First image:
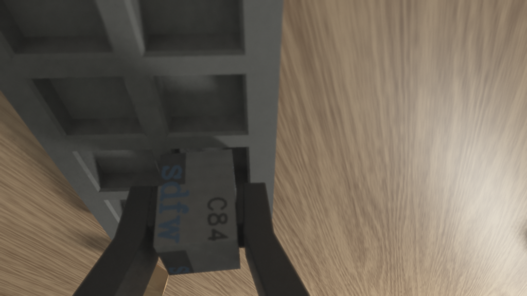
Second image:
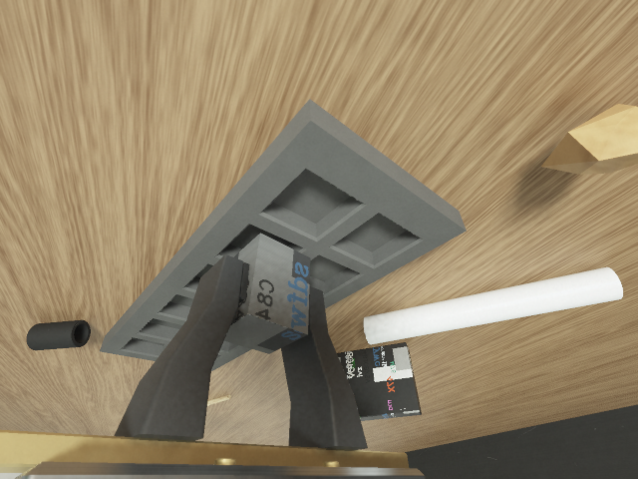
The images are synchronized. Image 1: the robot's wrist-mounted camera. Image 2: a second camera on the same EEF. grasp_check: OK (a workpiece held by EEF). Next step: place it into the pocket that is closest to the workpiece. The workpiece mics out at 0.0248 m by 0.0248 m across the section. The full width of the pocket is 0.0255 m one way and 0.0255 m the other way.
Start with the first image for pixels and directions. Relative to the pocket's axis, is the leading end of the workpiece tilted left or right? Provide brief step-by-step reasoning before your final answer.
Leading end at (200, 171)
30 mm back along its center line: (200, 246)
If it were straight, that would be at (195, 247)
The difference has a component of 5.3 px right
At about 3.07 px/mm, that's 5.3 / 3.07 = 1.7 mm
Its back end leans asin(1.7 / 30) = 3° that way, so its leading end points left
Answer: left
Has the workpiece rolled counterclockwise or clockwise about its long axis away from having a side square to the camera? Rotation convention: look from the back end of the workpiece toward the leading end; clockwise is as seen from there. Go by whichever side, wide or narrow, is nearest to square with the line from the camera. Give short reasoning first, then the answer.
Across its leading end, its midline runs from (167, 173) to (233, 168)
Square to the camera, that would run from (167, 171) to (233, 171)
So it's rolled about 7° counterclockwise
Answer: counterclockwise
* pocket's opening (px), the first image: (213, 169)
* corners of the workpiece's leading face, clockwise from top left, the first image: (160, 154), (231, 149), (235, 186), (173, 191)
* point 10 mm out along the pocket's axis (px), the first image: (212, 192)
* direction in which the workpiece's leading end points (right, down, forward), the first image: [-0.10, -0.79, 0.60]
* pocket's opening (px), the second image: (260, 253)
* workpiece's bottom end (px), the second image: (269, 259)
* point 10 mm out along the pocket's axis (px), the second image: (259, 273)
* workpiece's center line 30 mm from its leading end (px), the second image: (261, 325)
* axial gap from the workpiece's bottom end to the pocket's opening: 0.9 mm
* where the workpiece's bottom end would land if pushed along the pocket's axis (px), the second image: (269, 257)
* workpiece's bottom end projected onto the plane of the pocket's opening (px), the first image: (200, 169)
